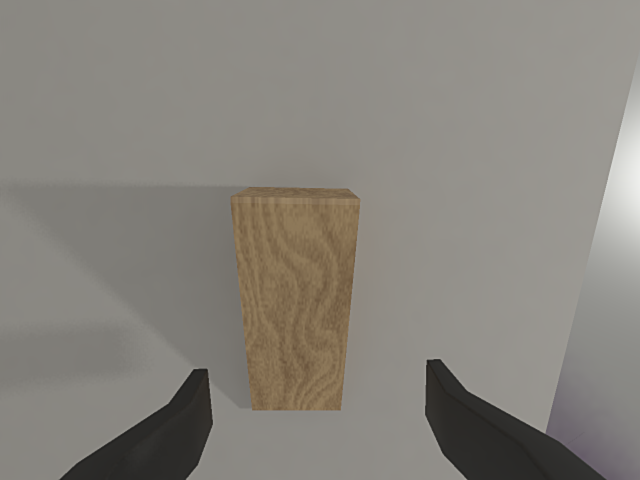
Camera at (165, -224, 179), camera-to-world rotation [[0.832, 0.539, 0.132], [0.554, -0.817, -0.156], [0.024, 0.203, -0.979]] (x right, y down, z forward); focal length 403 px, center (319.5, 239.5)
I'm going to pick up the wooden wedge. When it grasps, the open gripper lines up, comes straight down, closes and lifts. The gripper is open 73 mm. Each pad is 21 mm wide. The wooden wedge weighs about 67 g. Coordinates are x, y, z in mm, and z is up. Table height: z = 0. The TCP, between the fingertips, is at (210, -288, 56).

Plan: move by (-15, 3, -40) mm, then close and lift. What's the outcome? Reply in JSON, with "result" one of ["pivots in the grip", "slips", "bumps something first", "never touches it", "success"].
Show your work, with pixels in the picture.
Open fingertips: (206, 320) and (376, 314)
Their height above the table: 15 mm
Way in: clear.
The fingers overlap it by 13 mm from their tips.
Width at the pads: 43 mm
Once gripped, the pads press on it head-on.
Weight: about 67 g
Center of mass: (297, 281), 16 mm horizontally from the middle of where it's gripped
The pads can hold that.
Answer: {"result": "success"}
